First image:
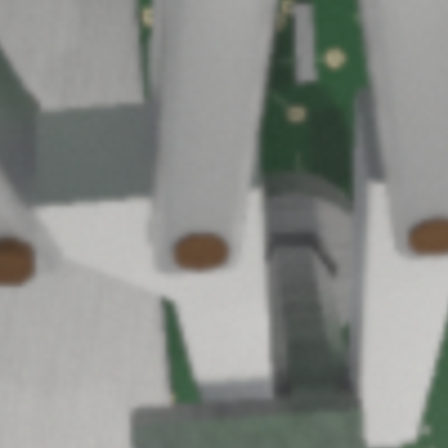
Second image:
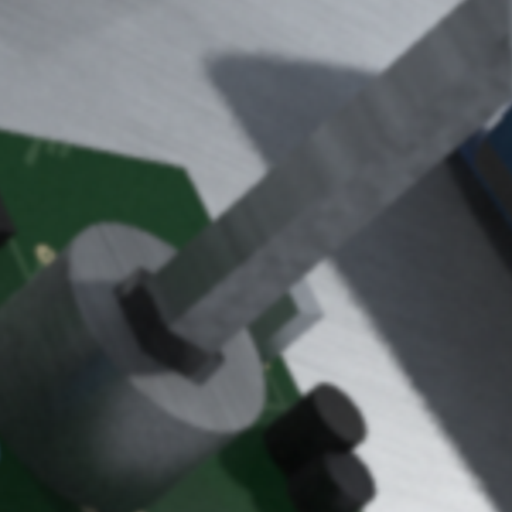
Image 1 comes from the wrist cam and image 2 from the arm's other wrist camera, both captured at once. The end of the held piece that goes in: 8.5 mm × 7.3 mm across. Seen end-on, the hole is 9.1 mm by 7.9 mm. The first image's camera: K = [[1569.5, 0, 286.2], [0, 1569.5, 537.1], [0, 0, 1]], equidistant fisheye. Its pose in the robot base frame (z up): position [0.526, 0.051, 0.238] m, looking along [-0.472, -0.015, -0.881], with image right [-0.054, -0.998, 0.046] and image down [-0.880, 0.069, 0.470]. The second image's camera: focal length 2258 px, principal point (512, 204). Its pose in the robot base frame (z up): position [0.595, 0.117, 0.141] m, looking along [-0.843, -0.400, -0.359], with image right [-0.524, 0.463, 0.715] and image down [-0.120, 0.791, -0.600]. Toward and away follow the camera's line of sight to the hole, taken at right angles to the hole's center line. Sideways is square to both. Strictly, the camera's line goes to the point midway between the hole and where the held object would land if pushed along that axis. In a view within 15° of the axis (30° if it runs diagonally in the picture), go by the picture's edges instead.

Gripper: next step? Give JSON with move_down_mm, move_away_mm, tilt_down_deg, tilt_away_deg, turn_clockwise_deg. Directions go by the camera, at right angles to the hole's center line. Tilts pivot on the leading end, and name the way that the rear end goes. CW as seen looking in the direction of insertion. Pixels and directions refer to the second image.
{"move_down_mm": 0.0, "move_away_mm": 0.0, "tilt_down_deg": 0, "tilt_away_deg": 0, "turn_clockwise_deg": 0}
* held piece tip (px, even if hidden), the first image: (294, 274)
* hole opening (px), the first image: (293, 269)
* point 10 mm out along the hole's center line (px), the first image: (297, 297)
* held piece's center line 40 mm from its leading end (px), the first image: (312, 404)
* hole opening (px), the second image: (170, 325)
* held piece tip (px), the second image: (184, 312)
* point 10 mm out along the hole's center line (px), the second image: (260, 245)
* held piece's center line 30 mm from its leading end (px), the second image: (472, 62)
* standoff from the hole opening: 1.6 mm
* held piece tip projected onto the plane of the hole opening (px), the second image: (169, 325)
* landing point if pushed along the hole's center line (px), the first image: (293, 269)
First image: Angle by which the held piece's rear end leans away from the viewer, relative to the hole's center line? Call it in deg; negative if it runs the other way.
0
